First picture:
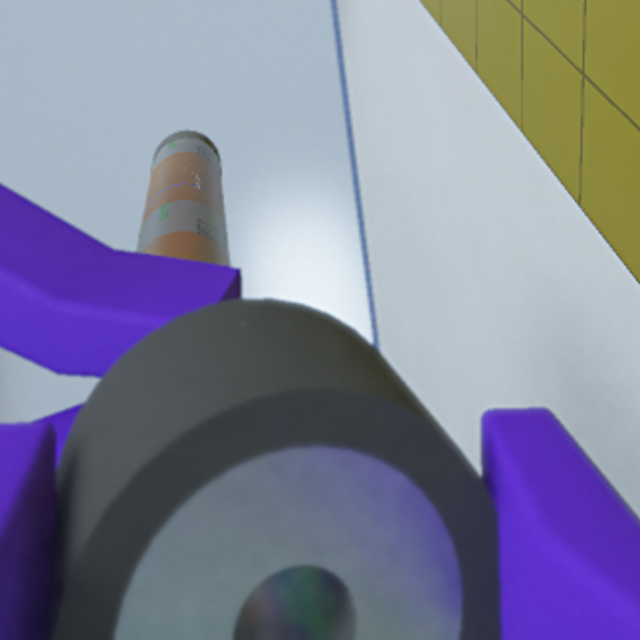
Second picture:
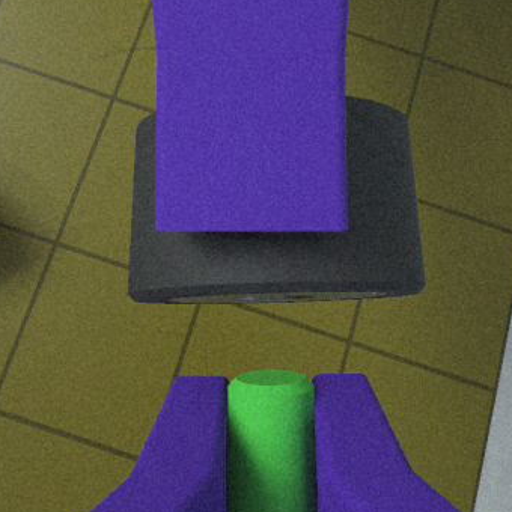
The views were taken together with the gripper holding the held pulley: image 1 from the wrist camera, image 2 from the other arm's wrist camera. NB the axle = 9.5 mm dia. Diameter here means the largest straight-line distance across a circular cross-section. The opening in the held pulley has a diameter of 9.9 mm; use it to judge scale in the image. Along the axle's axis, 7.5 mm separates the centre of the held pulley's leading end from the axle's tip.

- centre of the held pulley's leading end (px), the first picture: (242, 482)
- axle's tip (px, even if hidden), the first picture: (175, 438)
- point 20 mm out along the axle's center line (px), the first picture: (169, 565)
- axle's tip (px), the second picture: (270, 377)
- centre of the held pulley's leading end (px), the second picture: (277, 298)
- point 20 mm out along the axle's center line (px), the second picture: (269, 192)
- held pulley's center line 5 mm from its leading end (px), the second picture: (275, 255)
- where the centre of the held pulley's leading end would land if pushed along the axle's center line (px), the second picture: (277, 364)
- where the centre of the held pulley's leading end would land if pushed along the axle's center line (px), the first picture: (238, 441)

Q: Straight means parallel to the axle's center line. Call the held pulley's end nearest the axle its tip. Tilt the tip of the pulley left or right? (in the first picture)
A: Right

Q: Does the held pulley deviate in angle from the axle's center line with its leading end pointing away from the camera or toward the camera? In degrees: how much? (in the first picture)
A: 1° away

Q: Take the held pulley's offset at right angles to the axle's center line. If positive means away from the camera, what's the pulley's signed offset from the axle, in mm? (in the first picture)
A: +0.8 mm
